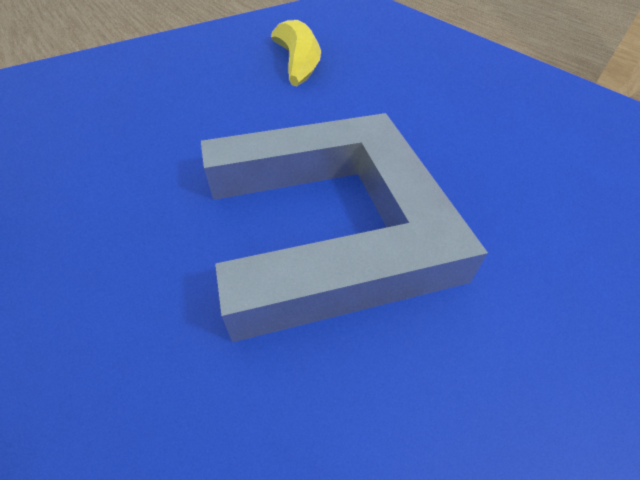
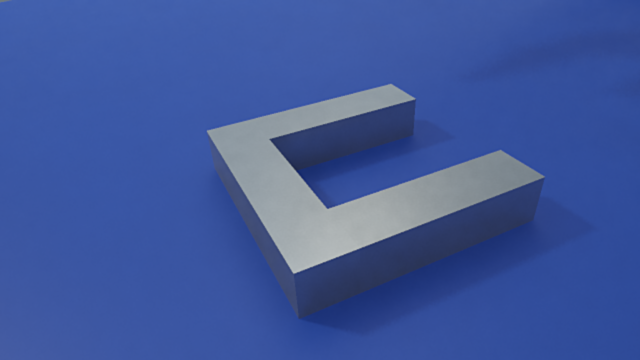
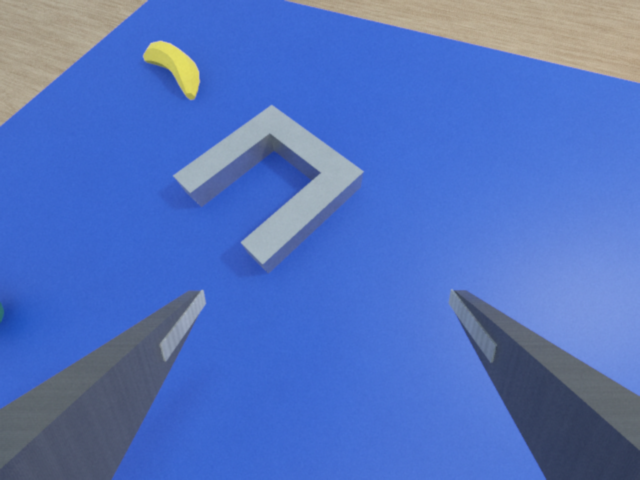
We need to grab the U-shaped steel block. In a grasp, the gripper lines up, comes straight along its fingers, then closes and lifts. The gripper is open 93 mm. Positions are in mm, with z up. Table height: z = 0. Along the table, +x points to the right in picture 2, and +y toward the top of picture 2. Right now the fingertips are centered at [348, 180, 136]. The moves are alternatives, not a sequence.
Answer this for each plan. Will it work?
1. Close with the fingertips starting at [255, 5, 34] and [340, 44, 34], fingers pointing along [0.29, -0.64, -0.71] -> No
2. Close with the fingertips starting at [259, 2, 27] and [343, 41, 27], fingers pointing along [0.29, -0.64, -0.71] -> No
